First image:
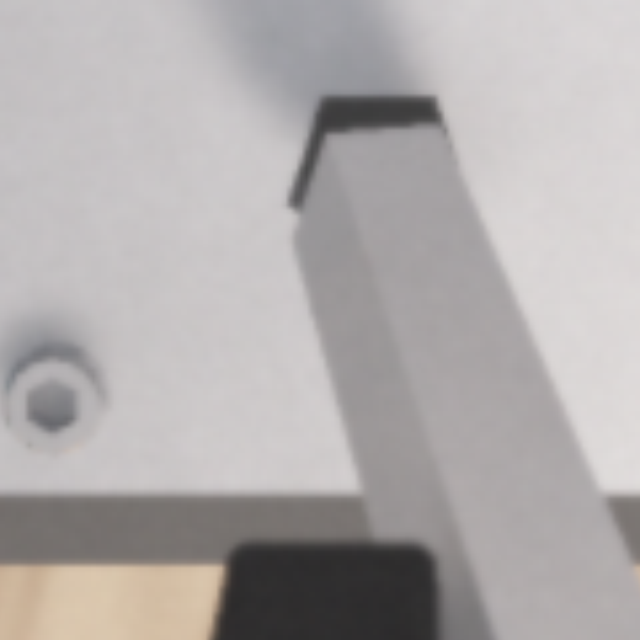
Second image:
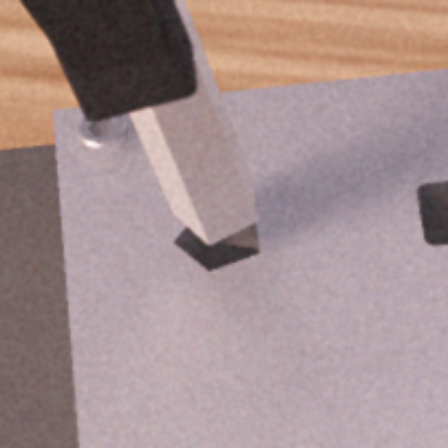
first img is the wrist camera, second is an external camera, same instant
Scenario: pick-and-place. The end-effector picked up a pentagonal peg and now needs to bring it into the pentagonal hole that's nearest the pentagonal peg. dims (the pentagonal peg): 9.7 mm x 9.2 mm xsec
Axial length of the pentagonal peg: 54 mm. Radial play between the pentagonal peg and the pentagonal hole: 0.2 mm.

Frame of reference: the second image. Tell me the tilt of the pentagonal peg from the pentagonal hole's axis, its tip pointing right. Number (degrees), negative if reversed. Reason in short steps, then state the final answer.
Tip at (218, 206)
20 mm back along its center line: (179, 109)
If it were straight, that would be at (200, 71)
The difference has a component of 26.2 px left
At about 9.55 px/mm, that's 26.2 / 9.55 = 2.7 mm
Its rear end leans asin(2.7 / 20) = 8° that way, so its tip points right
So: 8

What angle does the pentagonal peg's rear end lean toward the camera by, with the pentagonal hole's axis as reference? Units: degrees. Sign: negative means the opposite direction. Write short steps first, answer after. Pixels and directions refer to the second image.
If it were straight, the pentagonal peg would be seen about 45° from end-on
It's seen about 32° from end-on
Its rear end leans 45 - 32 = 13° toward the camera, so its tip points away from the camera
So: 13
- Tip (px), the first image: (382, 201)
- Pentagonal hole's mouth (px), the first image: (378, 175)
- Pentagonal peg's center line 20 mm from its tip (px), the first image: (452, 394)
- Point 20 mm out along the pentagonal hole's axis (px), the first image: (345, 304)
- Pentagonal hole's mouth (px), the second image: (219, 237)
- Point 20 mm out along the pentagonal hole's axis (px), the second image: (202, 106)
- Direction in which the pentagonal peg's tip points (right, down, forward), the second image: [0.10, 0.31, 0.95]
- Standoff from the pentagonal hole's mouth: 5.6 mm
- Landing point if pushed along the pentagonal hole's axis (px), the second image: (223, 241)
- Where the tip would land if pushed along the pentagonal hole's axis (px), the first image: (390, 169)

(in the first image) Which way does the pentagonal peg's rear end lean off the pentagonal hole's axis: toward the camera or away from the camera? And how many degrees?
4 degrees away

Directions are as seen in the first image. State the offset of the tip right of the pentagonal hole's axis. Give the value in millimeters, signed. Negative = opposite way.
0.5

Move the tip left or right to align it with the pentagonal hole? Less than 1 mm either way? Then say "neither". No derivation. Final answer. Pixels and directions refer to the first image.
neither
